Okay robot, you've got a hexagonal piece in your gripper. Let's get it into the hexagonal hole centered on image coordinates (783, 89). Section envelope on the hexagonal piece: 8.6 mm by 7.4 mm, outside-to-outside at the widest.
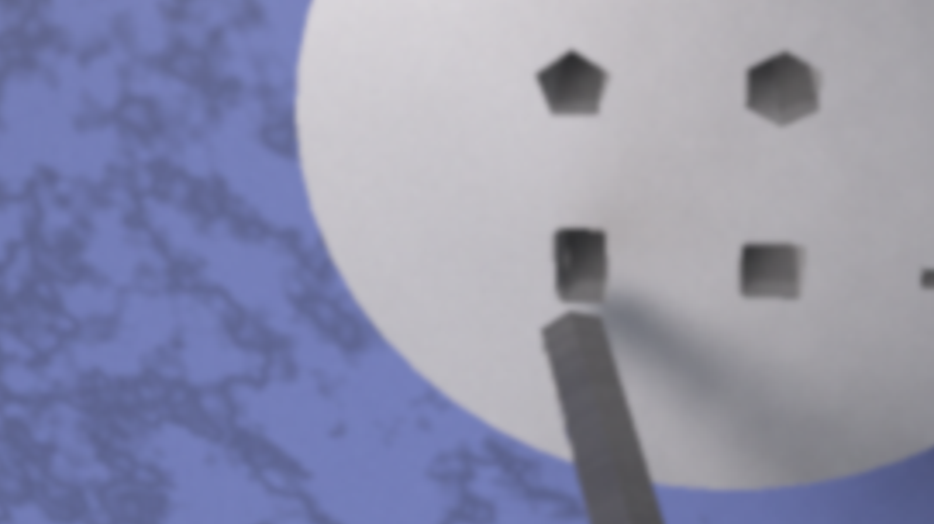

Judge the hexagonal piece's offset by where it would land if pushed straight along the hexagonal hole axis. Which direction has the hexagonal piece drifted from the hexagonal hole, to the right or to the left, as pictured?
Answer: It has drifted to the left.
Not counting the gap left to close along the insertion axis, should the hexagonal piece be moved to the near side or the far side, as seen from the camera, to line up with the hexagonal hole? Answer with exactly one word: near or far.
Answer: near
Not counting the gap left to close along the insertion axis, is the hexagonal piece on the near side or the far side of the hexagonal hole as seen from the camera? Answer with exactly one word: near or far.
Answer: far
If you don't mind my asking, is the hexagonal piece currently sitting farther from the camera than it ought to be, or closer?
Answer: farther
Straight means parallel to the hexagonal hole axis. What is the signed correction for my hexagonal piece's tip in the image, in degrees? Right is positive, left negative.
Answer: 16°
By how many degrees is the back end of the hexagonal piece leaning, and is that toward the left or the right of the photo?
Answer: 16°, toward the right.
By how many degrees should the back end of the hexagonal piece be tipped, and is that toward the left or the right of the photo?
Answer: 16°, toward the left.
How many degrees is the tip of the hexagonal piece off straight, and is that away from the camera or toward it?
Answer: 11°, toward the camera
